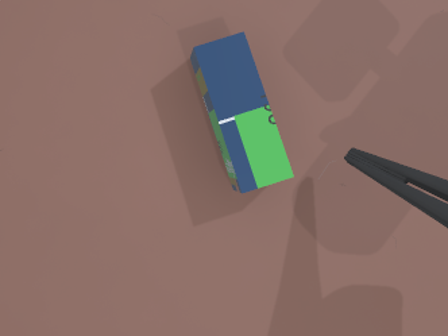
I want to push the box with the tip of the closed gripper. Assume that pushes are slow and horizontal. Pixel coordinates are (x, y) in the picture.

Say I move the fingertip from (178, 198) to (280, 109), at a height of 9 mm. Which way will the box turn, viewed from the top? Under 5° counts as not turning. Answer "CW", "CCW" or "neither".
CCW
